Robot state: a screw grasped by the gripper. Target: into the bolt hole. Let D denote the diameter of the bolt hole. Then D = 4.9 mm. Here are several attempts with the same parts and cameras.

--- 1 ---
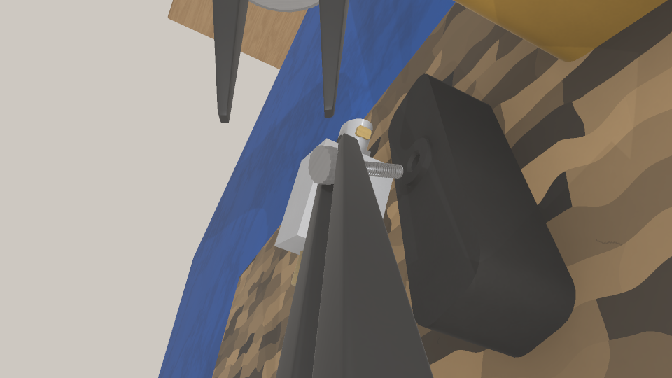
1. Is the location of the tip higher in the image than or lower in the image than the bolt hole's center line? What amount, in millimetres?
Lower, 4 mm

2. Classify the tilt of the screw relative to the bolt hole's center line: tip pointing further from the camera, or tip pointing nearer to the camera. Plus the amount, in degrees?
Further, 24°

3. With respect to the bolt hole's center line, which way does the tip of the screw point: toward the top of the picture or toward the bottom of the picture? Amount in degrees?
Up, 13°

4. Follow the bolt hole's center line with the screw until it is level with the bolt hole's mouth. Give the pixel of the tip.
(407, 175)

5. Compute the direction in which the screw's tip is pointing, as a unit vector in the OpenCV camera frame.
[0.79, 0.04, 0.61]

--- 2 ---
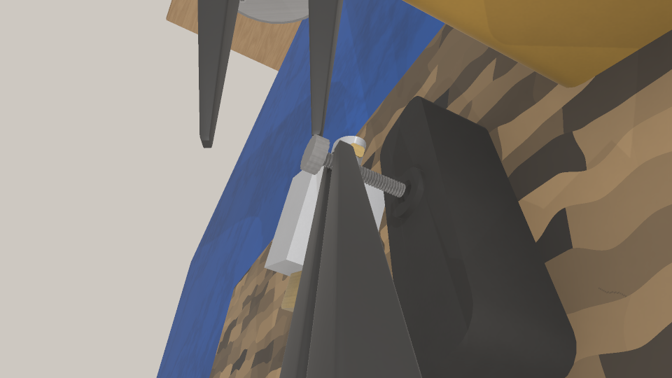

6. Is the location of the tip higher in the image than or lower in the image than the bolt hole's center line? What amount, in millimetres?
0 mm

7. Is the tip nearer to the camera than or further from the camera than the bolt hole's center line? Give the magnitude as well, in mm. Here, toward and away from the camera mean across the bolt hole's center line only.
0 mm

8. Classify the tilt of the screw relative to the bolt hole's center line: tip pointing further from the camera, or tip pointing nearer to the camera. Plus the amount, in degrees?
0°

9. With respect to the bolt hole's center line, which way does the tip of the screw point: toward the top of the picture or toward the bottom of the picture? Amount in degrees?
0°

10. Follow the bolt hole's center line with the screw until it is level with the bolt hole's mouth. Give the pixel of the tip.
(404, 191)

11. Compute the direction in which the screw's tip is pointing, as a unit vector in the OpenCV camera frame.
[0.89, 0.36, 0.28]

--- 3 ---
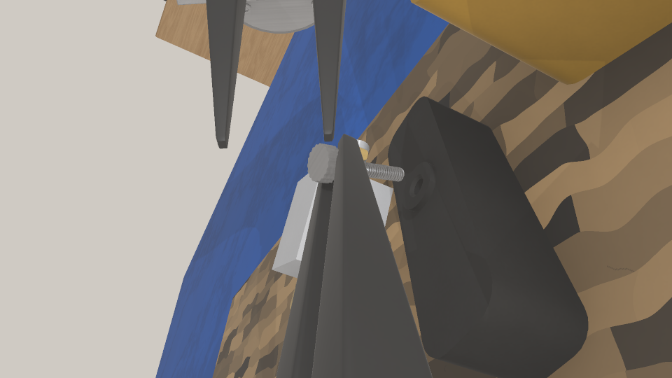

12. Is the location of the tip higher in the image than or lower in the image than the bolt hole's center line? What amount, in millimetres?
Higher, 1 mm

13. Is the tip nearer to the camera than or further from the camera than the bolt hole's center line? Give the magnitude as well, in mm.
Further, 2 mm

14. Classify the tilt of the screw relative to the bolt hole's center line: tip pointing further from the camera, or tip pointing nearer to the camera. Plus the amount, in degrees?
Further, 20°

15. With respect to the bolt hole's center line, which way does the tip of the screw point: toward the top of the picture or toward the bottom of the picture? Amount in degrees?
Up, 11°

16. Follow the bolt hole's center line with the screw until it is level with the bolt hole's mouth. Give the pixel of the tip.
(415, 181)

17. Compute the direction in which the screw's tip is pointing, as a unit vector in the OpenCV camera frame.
[0.81, 0.09, 0.58]

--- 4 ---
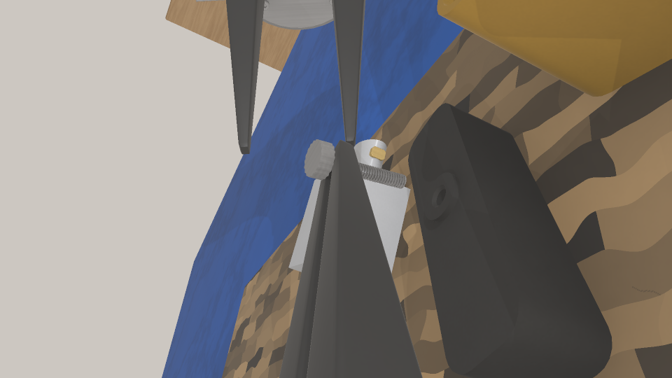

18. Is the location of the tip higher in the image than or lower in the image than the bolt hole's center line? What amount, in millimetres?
0 mm

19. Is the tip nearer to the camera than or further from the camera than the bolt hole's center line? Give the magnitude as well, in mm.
0 mm

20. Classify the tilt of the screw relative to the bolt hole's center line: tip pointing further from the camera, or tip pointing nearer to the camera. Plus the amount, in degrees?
Further, 11°

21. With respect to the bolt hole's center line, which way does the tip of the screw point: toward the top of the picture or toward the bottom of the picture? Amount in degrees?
Up, 7°

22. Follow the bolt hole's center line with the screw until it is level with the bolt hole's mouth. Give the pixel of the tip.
(438, 196)

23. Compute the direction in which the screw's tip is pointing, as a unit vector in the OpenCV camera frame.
[0.87, 0.21, 0.44]

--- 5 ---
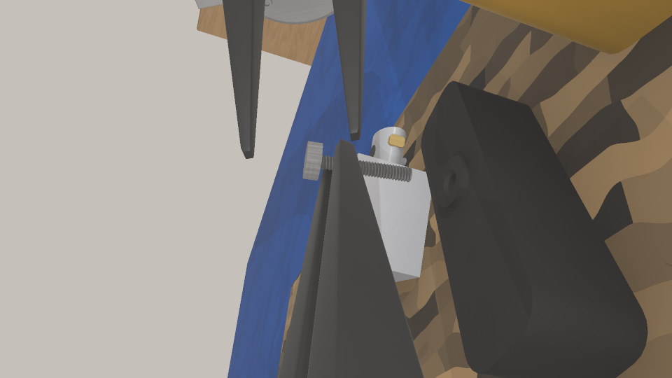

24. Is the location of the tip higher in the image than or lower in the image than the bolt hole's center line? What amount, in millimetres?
Lower, 1 mm

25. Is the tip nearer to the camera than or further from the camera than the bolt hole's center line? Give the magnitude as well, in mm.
Further, 1 mm

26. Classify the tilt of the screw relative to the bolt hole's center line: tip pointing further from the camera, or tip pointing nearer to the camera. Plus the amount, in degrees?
Nearer, 4°

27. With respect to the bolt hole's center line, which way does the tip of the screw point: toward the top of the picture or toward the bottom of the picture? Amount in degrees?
Up, 7°

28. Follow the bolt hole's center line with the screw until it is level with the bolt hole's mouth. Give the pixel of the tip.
(446, 185)

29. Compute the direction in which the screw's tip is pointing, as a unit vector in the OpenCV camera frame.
[0.98, 0.14, 0.12]

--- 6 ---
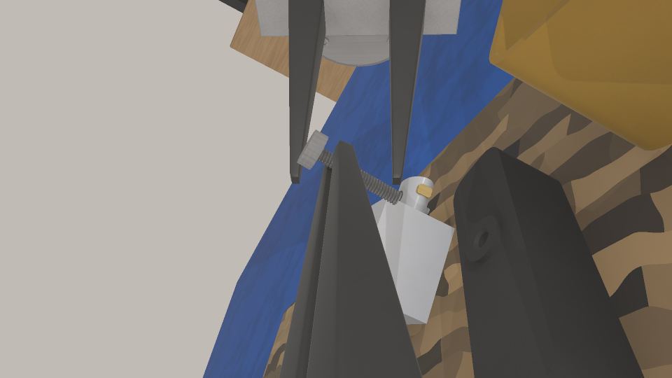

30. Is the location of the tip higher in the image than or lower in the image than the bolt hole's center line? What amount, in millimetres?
0 mm

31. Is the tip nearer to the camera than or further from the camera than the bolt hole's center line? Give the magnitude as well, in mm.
Nearer, 6 mm

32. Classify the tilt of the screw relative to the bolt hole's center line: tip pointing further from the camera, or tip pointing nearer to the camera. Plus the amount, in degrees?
Nearer, 2°

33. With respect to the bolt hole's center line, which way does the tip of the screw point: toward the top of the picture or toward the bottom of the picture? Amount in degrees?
Down, 4°

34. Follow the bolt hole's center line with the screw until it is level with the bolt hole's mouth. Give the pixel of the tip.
(490, 244)

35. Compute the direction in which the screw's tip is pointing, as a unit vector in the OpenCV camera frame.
[0.86, 0.49, 0.15]

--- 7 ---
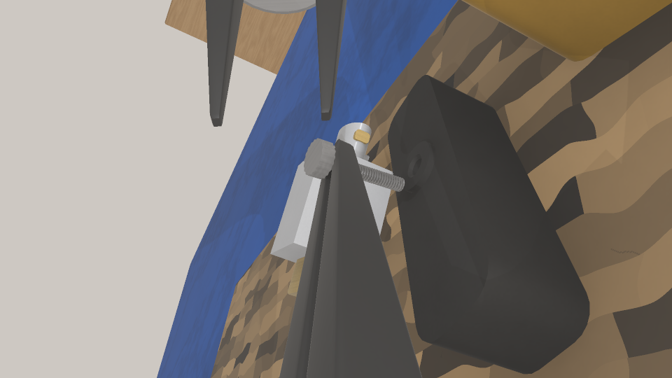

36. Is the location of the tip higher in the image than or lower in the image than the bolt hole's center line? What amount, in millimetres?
Lower, 6 mm

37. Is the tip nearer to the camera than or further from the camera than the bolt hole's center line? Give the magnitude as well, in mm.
Further, 2 mm

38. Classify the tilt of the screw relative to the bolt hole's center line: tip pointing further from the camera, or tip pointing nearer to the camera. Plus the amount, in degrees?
Further, 12°

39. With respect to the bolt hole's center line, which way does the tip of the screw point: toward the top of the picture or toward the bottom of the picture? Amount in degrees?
Up, 4°

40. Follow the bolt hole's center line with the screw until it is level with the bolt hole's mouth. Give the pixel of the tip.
(402, 185)

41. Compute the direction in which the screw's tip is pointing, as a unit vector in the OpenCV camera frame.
[0.85, 0.25, 0.46]
